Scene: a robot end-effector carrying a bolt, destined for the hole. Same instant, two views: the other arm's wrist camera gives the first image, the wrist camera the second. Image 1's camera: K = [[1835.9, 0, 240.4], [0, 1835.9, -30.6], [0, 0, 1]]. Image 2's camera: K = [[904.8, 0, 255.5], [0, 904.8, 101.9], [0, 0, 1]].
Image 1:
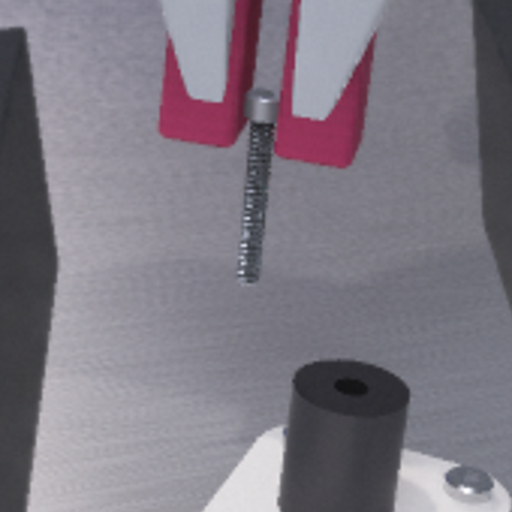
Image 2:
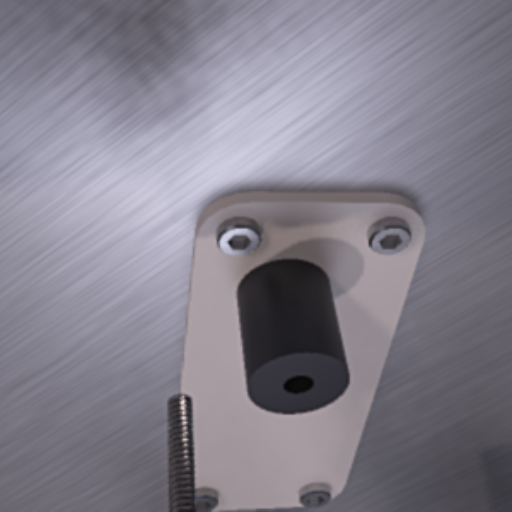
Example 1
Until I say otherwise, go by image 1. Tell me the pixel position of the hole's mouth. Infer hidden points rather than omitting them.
(351, 387)

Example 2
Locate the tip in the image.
(247, 280)

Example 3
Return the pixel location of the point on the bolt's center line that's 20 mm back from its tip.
(263, 120)

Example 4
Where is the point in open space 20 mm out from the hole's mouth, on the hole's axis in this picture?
(373, 222)

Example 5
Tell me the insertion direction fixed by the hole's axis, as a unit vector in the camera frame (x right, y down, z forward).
[-0.11, 0.96, 0.26]

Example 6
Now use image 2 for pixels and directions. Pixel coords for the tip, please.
(179, 400)

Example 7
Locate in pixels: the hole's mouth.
(298, 384)

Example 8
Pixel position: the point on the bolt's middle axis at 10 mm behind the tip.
(181, 482)

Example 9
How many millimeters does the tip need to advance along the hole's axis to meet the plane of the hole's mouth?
6.3 mm

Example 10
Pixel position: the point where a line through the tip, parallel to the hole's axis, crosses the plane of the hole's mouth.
(177, 354)

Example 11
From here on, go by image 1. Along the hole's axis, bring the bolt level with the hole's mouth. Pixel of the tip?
(241, 328)

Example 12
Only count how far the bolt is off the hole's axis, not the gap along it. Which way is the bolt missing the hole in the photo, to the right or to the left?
It's missing it to the left.

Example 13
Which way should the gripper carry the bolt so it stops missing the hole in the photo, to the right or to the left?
It should carry it to the right.

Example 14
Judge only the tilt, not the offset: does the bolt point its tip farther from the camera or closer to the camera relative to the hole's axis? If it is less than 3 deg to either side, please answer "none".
none

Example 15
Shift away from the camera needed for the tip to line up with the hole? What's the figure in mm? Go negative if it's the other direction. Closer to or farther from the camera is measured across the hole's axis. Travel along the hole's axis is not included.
-10.8

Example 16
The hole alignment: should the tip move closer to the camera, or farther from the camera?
Closer

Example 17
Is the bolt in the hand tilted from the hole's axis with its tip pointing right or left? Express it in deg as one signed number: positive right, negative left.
1
